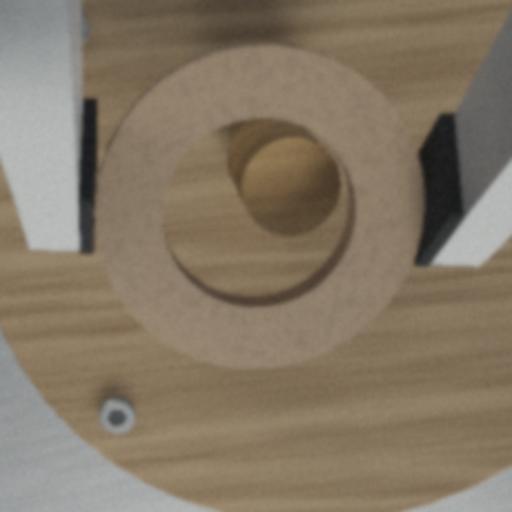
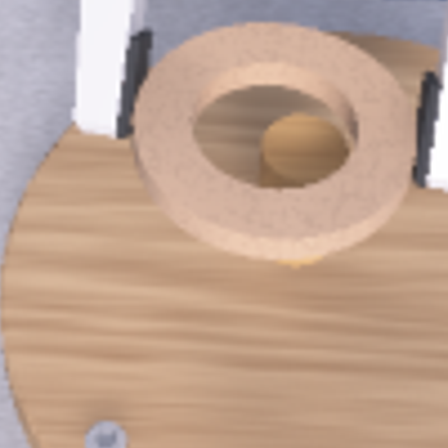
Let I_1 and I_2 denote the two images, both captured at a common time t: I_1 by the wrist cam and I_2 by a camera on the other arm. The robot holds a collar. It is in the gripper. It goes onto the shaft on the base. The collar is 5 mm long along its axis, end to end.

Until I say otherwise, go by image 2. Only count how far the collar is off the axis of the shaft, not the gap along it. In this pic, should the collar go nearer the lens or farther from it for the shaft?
Farther
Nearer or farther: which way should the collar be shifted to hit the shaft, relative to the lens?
Farther
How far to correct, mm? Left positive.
-4.9 mm
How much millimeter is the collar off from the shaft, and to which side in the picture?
4.9 mm to the left
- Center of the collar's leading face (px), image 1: (254, 206)
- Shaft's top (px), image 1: (291, 187)
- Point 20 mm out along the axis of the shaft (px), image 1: (317, 223)
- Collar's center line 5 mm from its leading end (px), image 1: (259, 215)
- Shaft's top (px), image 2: (305, 147)
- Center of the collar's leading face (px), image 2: (271, 145)
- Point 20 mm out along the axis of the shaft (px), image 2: (319, 55)
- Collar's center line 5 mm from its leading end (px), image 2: (274, 123)
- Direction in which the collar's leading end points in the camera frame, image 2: [-0.01, 0.69, 0.72]
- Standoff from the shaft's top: 2.0 mm
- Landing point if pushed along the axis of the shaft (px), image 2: (270, 154)
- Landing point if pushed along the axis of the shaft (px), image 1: (252, 203)
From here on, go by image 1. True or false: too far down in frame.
True
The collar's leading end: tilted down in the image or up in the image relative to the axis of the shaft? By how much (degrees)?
0°
